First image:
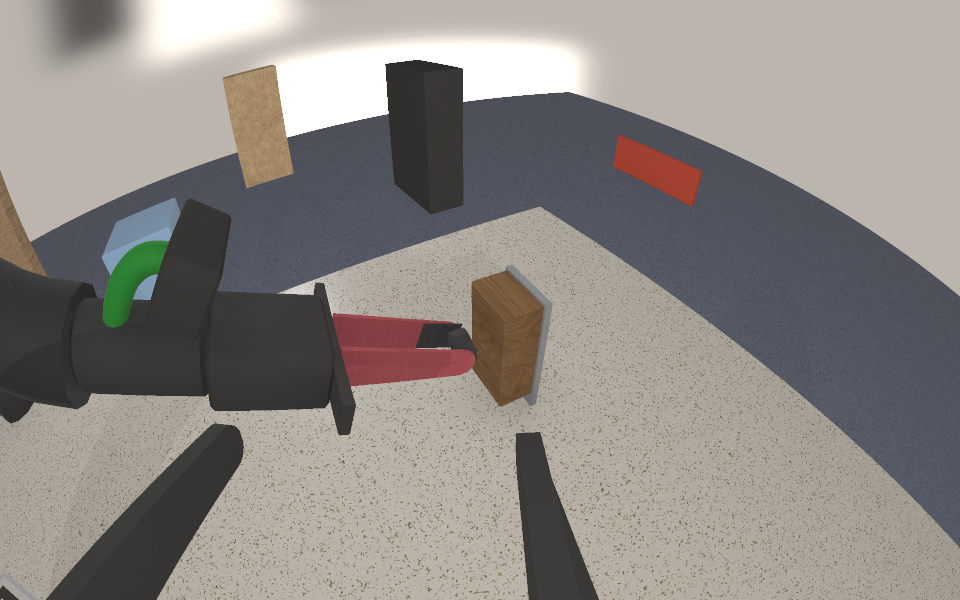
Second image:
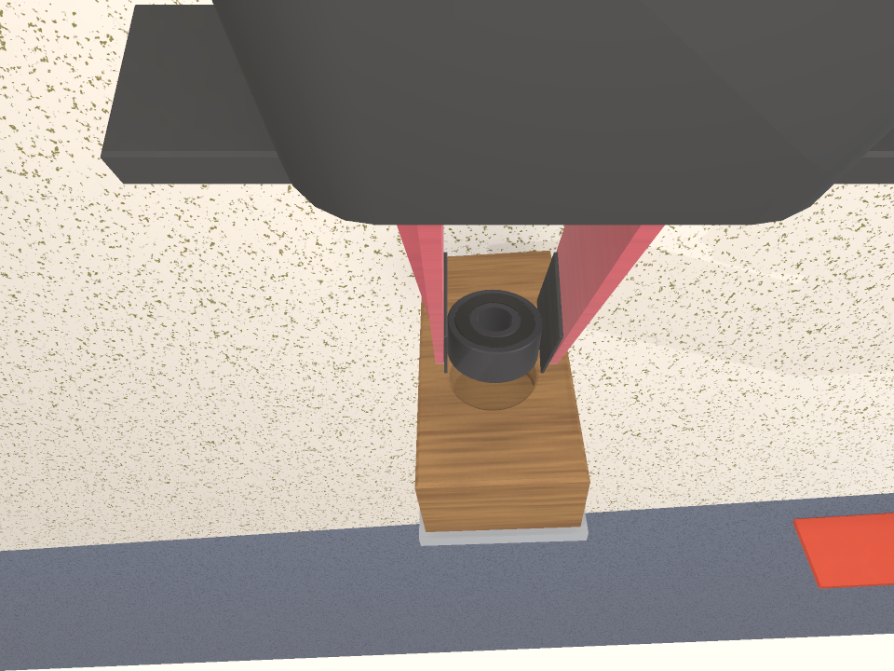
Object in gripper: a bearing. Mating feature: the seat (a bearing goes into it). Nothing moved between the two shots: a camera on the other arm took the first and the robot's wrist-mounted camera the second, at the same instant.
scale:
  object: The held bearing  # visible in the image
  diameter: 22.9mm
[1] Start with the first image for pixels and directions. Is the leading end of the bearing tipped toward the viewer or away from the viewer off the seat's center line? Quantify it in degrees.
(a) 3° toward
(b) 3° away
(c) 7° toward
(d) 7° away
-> c

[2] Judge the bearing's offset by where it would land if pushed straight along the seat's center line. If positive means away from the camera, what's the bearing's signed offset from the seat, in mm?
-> -2 mm

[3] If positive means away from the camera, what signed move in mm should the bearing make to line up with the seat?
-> +2 mm
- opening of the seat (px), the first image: [486, 340]
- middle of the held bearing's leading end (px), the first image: [469, 344]
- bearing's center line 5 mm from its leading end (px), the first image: [461, 347]
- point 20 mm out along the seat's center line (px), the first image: [458, 351]
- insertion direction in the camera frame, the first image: [0.87, -0.31, 0.39]
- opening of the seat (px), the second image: [492, 372]
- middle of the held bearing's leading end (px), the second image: [492, 349]
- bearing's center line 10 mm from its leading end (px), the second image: [494, 319]
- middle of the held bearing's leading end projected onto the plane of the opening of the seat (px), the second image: [493, 378]
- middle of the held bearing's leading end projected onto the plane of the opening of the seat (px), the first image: [486, 337]

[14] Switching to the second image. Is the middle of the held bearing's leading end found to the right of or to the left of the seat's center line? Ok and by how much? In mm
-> 0 mm

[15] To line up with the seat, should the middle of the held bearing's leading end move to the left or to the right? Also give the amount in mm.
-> 0 mm
